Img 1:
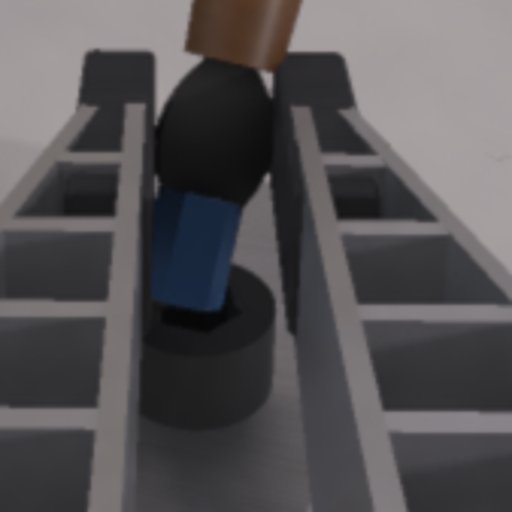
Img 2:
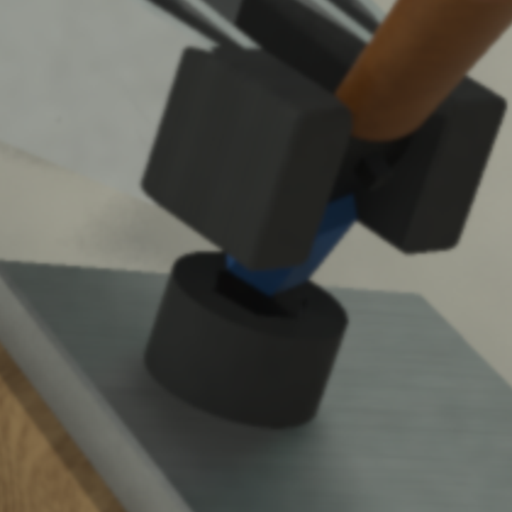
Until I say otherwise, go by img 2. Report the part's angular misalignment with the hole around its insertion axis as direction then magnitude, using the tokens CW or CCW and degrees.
CCW 21.9
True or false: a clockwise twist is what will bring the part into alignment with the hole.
True
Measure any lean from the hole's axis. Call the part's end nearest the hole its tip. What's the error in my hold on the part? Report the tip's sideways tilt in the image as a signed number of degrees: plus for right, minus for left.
-12.6°
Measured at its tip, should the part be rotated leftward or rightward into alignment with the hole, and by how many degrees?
Rightward, 12.6°
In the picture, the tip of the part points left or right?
left
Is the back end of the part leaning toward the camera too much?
Yes
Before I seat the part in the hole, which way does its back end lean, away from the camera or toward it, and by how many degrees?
Toward the camera, by 27.8 degrees.
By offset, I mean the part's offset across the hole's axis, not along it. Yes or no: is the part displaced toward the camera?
No
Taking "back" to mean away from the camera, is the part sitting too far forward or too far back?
too far back
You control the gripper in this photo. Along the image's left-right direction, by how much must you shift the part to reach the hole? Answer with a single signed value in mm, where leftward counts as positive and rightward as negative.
-1.0 mm
